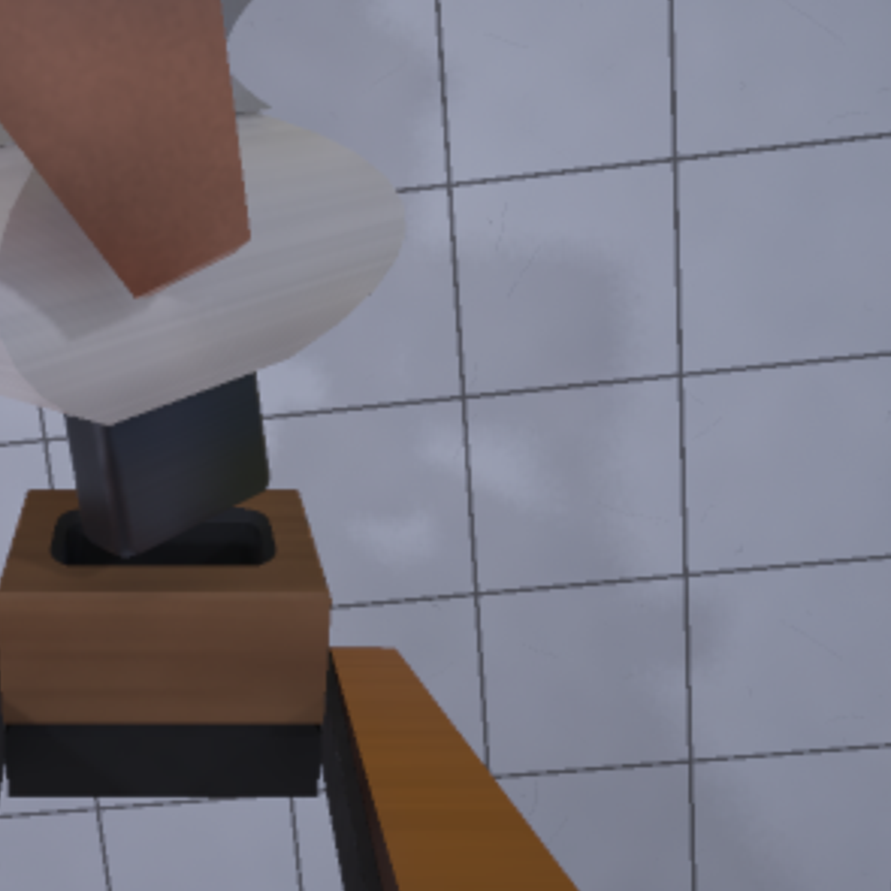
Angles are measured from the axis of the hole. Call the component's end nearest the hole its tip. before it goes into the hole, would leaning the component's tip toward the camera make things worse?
yes
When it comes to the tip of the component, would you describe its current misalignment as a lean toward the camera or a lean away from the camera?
Toward
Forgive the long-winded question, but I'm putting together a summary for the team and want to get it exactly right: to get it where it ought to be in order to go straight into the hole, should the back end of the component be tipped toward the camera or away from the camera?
Toward
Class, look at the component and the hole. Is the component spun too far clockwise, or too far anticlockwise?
anticlockwise
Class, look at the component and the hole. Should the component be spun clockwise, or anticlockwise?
clockwise
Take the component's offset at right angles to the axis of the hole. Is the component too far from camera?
No
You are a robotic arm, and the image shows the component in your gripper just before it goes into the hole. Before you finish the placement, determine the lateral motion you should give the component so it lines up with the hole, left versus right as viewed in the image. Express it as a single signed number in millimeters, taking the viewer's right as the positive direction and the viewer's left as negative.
-1.8 mm
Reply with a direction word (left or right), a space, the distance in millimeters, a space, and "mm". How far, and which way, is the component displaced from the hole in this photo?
right 1.8 mm
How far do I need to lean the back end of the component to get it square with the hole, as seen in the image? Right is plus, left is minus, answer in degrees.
9°
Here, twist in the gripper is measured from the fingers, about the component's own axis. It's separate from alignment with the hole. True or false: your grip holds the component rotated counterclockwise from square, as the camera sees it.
True
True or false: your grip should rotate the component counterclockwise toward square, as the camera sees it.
False
